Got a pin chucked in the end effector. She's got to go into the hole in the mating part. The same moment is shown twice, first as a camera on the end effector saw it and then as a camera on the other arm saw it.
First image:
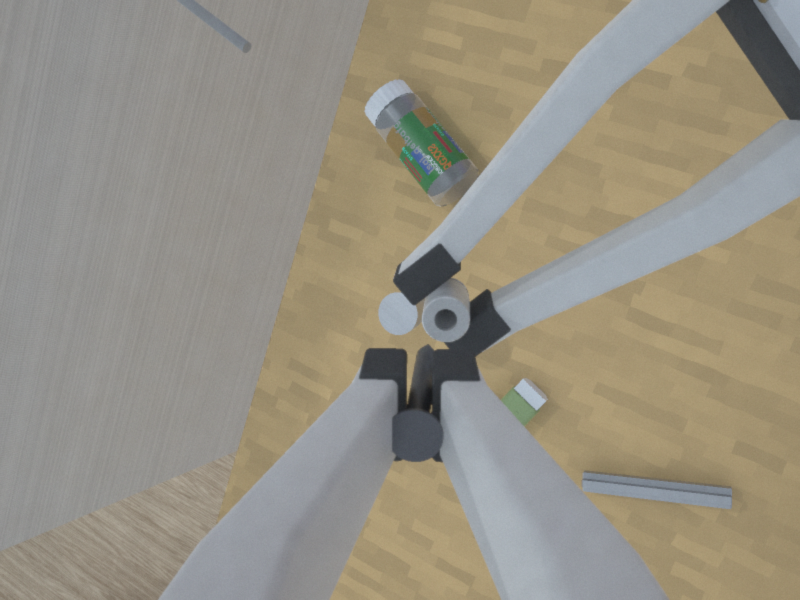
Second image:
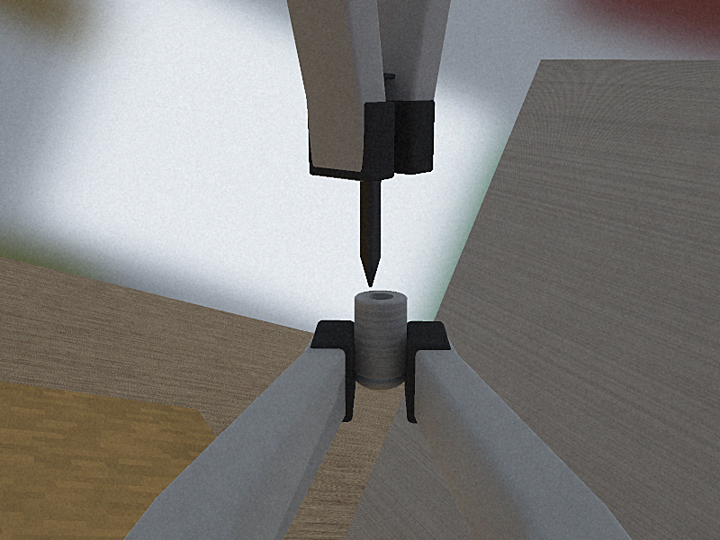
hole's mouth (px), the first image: (445, 320)
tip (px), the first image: (428, 345)
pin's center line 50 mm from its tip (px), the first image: (416, 422)
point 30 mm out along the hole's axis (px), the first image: (442, 356)
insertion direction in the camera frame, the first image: [0.09, -0.29, 0.95]
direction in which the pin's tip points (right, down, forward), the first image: [0.09, -0.29, 0.95]
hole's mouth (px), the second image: (380, 296)
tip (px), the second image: (370, 287)
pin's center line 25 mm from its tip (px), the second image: (370, 197)
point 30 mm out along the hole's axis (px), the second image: (381, 182)
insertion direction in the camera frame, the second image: [0.00, 0.98, 0.22]
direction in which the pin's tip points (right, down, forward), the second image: [0.00, 0.98, 0.21]
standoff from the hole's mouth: 0.2 mm
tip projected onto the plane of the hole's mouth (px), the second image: (370, 288)
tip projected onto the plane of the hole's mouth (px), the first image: (428, 345)
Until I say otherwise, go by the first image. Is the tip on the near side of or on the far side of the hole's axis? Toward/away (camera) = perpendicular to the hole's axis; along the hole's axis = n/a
far side
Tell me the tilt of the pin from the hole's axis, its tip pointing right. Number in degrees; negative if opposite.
0
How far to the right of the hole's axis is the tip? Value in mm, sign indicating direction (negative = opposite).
-4.4
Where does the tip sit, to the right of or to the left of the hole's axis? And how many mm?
left, 4.4 mm
